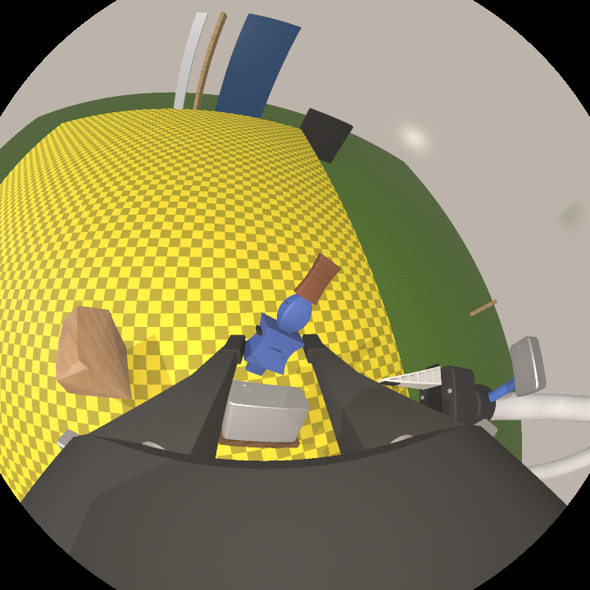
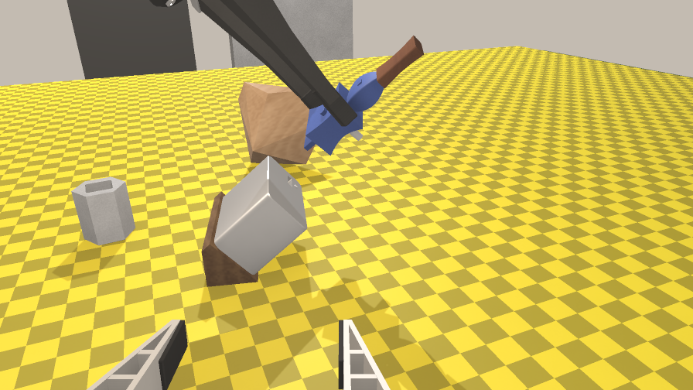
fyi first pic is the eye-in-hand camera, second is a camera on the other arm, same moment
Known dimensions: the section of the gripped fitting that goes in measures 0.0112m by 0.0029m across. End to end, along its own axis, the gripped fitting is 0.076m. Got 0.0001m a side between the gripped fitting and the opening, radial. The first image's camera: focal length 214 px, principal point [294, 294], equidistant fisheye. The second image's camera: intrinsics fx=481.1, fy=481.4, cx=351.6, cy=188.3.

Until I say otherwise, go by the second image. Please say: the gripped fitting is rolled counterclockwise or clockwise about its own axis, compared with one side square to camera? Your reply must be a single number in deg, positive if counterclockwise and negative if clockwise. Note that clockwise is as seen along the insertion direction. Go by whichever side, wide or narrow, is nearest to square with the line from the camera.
21
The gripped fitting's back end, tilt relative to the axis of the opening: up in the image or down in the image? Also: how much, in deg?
down, 1°
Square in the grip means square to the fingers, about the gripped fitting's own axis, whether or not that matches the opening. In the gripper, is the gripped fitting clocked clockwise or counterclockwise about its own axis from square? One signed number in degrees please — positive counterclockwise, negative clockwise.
13
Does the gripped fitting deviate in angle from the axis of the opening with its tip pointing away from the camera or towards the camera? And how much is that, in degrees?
away, 18°
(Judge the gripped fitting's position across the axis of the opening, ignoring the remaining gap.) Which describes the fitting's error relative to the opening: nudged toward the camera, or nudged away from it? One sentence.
It's nudged toward the camera.
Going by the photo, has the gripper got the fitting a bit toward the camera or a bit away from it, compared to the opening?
A bit toward the camera, 3.3 mm.
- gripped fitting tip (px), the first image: [253, 371]
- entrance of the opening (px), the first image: [245, 389]
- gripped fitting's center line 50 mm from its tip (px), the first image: [301, 302]
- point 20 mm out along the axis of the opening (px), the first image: [250, 365]
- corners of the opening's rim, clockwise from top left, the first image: [236, 386], [253, 389], [253, 392], [236, 389]
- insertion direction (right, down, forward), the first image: [-0.28, 0.95, 0.15]
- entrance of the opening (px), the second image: [289, 181]
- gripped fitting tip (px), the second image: [306, 143]
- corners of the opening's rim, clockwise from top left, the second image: [287, 175], [291, 178], [292, 187], [288, 183]
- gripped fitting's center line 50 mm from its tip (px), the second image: [376, 82]
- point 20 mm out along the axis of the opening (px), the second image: [317, 156]
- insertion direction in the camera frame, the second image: [-0.74, 0.65, 0.16]
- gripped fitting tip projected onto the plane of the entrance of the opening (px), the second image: [277, 170]
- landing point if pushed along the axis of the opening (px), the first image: [246, 398]
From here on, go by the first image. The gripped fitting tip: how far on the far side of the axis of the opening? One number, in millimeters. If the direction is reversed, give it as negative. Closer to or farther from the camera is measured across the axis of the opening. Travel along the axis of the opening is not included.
-9.0
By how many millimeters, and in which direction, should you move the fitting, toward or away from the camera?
9.0 mm away from the camera
